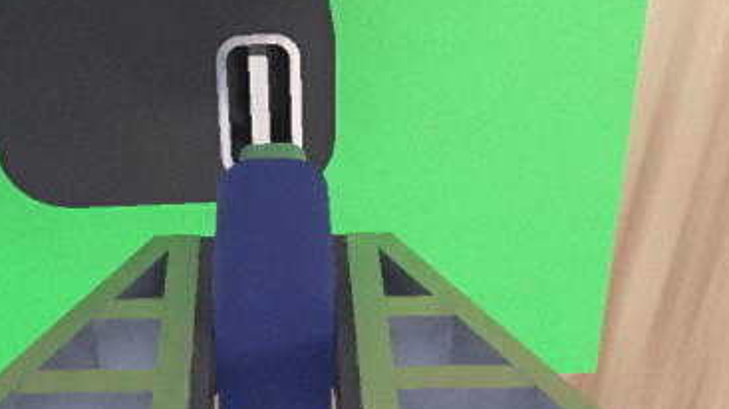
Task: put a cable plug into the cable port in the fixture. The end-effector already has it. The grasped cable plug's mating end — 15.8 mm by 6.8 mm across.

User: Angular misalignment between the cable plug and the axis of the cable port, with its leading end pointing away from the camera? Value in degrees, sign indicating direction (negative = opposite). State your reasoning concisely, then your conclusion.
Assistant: If it were straight, the cable plug would be seen about 31° from end-on
It's seen about 33° from end-on
Its rear end leans 33 - 31 = 2° further from the camera, so its leading end points nearer to the camera
Final answer: -2
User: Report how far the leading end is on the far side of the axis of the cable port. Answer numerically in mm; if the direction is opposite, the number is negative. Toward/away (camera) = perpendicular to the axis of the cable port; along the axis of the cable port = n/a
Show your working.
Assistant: Leading end at [273, 207], cable port at [260, 108]
Gap along the axis ≈ 23.2 mm
Pushed straight in, it lands at [267, 107]
Its miss has a component of 1.0 px nearer to the camera
Scale that way ≈ 7.63 px/mm
Offset = 1.0 / 7.63 = 0.1 mm
Final answer: -0.1
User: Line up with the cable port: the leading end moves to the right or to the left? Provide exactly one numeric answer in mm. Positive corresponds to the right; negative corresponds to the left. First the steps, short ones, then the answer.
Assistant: Leading end at [273, 207], cable port at [260, 108]
Gap along the axis ≈ 23.2 mm
Pushed straight in, it lands at [267, 107]
Its miss has a component of 7.3 px to the right
Scale that way ≈ 8.4 px/mm
Offset = 7.3 / 8.4 = 0.9 mm
Final answer: -0.9
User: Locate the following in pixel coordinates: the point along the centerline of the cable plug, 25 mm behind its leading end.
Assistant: [274, 359]
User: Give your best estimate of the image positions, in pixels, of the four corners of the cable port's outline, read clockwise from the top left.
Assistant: [224, 45], [290, 42], [293, 168], [231, 171]
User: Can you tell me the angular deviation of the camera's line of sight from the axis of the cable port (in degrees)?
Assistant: 27 degrees
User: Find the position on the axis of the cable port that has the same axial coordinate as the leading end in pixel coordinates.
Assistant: [264, 209]
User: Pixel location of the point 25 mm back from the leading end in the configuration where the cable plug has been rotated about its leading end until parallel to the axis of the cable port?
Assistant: [281, 350]
